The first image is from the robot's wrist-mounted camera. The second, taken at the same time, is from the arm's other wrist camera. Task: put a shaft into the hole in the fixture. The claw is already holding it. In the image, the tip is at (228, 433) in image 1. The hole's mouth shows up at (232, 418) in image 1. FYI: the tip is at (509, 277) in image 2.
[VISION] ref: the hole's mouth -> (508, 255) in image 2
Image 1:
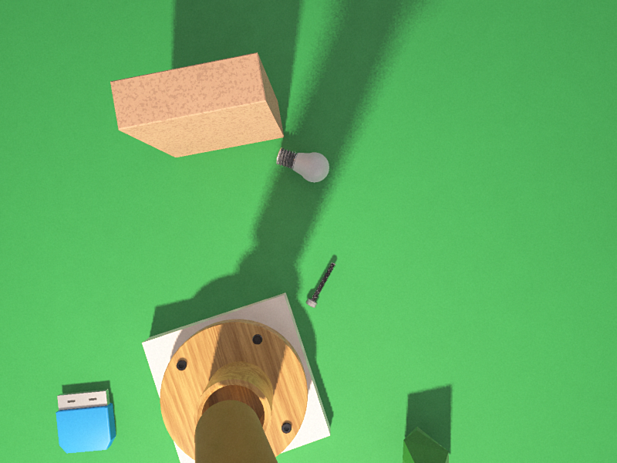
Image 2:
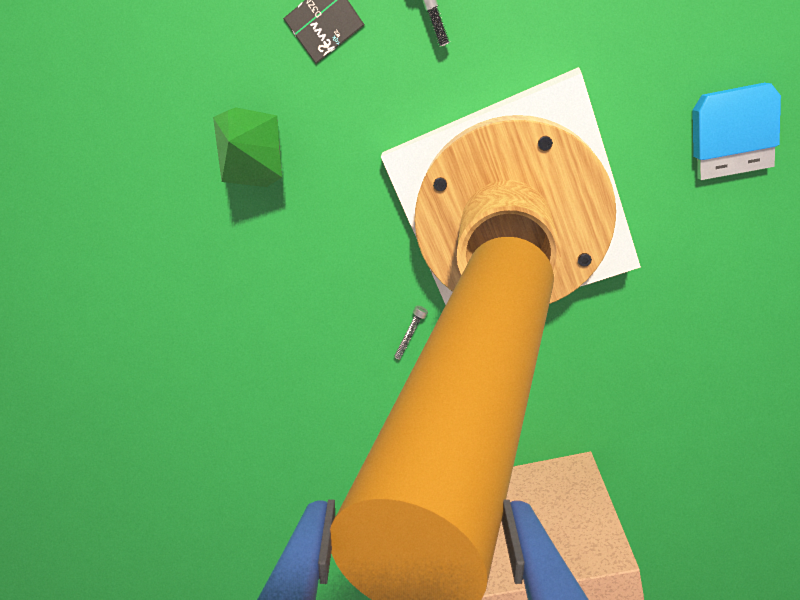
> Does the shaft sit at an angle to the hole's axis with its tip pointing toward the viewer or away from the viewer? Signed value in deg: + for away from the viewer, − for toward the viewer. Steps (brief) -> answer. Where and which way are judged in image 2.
Tip at (509, 277)
50 mm back along its center line: (483, 348)
If it were straight, that would be at (514, 343)
The difference has a component of 4.7 px away from the viewer
At about 2.97 px/mm, that's 4.7 / 2.97 = 1.6 mm
Its back end leans asin(1.6 / 50) = 2° that way, so its tip points toward the viewer
So: -2
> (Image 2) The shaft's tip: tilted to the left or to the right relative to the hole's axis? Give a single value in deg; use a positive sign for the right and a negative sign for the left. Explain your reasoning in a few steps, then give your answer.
Tip at (509, 277)
50 mm back along its center line: (483, 348)
If it were straight, that would be at (514, 343)
The difference has a component of 31.3 px to the left
At about 3.42 px/mm, that's 31.3 / 3.42 = 9.2 mm
Its back end leans asin(9.2 / 50) = 11° that way, so its tip points to the right
So: 11
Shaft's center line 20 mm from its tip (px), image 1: (231, 448)
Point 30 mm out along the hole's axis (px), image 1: (225, 440)
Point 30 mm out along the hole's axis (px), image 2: (510, 286)
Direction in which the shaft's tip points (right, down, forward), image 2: [0.30, -0.45, 0.84]
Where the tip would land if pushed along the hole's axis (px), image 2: (507, 255)
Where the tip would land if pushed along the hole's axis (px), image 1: (233, 418)
